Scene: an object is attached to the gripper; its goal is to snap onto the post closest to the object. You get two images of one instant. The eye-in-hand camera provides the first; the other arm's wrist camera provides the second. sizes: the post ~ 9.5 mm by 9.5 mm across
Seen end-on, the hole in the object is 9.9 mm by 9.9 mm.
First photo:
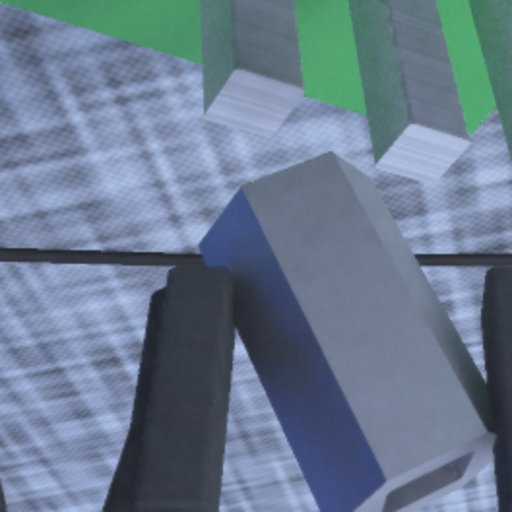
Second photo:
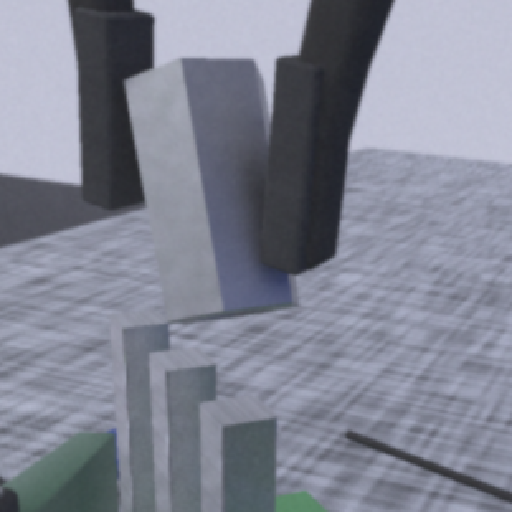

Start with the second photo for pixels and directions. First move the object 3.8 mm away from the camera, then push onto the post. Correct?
Not yet. That move goes the wrong way. Swing the object's tail end 10° right and 20° toward the camera, pivoting on its leading end. Roll it 29° clockwise, as seen from its tail end. Move the object 3.8 mm toward the camera. Then push it straight on.
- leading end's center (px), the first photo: (284, 208)
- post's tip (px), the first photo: (254, 104)
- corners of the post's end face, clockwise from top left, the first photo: (236, 67), (306, 89), (271, 138), (202, 118)
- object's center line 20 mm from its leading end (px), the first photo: (361, 358)
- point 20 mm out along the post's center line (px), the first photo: (264, 236)
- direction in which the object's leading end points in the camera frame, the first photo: [-0.44, -0.75, 0.49]
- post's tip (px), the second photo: (238, 409)
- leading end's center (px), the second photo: (236, 314)
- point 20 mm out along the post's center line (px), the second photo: (238, 284)
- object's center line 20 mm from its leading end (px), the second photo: (213, 182)
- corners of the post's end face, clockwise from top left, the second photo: (198, 403), (253, 394), (279, 416), (222, 426)
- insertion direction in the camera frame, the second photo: [-0.06, 0.90, 0.43]
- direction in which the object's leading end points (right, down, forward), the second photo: [0.15, 0.98, 0.12]
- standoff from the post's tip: 14.2 mm
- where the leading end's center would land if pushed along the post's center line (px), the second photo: (236, 400)
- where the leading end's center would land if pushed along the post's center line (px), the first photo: (276, 118)
